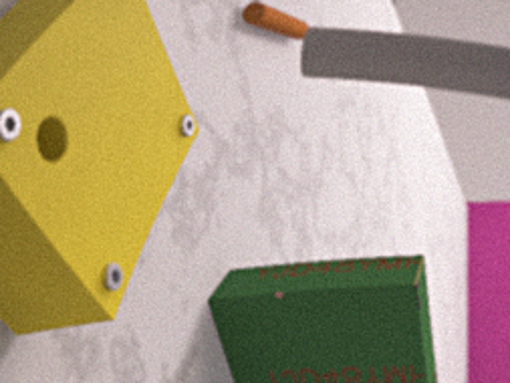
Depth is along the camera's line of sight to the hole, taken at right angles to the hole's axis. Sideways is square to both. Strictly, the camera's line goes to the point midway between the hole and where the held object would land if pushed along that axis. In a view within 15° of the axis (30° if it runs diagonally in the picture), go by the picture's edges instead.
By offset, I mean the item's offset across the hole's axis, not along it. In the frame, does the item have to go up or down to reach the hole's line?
It has to go down in the frame.
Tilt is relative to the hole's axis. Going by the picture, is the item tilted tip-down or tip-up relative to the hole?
tip-up
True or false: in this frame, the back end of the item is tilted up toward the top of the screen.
False
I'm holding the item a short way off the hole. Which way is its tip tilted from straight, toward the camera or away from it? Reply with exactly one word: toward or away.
toward
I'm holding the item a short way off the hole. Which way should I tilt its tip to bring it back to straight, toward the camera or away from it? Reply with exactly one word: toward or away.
away
